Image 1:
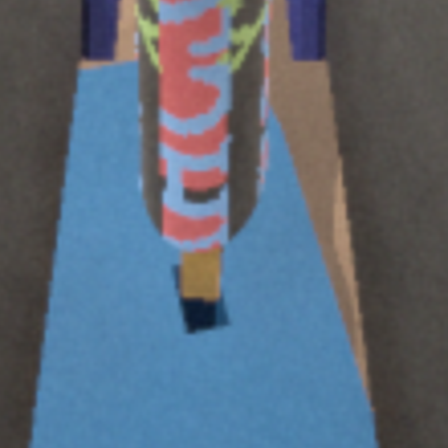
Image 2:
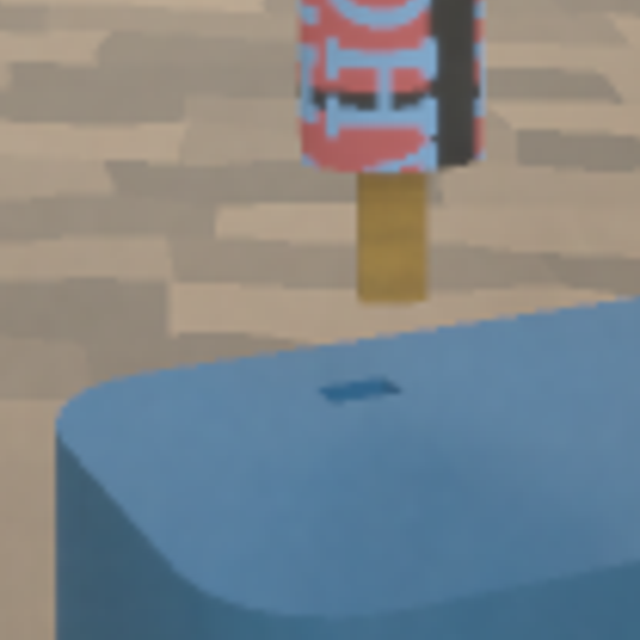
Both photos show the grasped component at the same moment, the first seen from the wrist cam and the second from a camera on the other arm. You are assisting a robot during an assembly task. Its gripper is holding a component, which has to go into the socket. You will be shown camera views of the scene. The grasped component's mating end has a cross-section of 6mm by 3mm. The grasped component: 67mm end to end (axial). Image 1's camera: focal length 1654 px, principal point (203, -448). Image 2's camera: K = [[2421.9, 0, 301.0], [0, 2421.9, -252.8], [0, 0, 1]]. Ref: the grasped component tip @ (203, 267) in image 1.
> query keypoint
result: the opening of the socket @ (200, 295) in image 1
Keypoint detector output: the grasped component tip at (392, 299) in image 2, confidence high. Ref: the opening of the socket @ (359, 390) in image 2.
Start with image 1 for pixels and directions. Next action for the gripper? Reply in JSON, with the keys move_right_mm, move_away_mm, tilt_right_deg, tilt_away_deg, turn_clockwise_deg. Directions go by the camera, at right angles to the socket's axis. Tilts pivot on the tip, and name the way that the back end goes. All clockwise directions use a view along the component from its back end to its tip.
{"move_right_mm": -0.4, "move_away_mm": 3.1, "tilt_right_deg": -2, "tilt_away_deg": 0, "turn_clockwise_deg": -17}
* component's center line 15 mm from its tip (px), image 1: (203, 142)
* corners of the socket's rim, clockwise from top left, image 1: (171, 266), (213, 257), (230, 325), (186, 334)
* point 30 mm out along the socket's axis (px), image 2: (362, 54)
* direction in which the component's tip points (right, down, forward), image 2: [0.01, 1.00, 0.08]
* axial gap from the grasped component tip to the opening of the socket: 7.8 mm
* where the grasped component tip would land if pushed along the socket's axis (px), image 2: (391, 385)
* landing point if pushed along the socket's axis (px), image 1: (206, 327)
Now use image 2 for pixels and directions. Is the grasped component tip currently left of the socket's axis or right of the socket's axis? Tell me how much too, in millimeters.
2.8 mm right
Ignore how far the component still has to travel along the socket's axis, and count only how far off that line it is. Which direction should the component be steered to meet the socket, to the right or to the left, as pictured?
It should be steered to the left.
